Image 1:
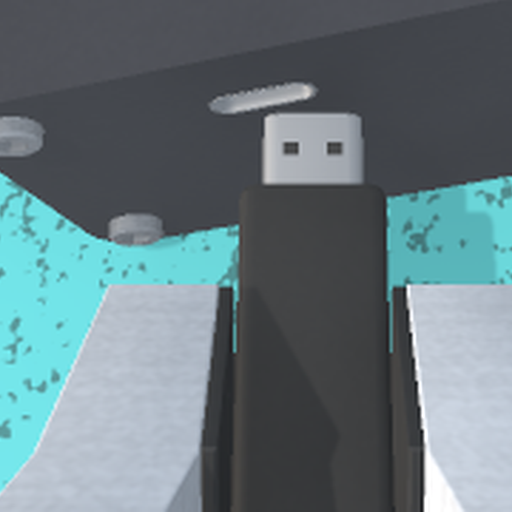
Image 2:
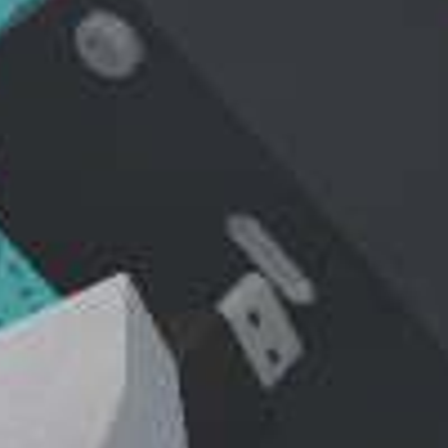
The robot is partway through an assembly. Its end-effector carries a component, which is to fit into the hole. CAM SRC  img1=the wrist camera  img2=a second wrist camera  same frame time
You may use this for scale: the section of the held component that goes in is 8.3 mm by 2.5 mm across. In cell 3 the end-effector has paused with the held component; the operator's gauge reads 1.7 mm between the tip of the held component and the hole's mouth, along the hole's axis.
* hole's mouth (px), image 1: (263, 98)
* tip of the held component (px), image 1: (312, 117)
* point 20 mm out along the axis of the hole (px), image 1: (276, 335)
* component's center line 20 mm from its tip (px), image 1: (312, 357)
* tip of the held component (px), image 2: (275, 312)
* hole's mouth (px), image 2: (271, 259)
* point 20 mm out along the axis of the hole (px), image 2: (128, 429)
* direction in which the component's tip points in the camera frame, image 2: [0.62, -0.54, 0.57]
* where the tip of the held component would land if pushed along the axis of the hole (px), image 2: (286, 299)
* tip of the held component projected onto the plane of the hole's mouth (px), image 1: (311, 99)
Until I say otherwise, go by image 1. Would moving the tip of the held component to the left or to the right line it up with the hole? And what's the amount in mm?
4.1 mm left
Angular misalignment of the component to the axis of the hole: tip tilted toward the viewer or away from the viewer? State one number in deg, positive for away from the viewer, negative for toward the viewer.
0
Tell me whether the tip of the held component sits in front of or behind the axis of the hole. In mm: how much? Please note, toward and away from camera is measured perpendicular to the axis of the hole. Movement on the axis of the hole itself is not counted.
1.0 mm behind
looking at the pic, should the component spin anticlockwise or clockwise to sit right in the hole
anticlockwise
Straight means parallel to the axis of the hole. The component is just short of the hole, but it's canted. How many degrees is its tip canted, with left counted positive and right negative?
-4°
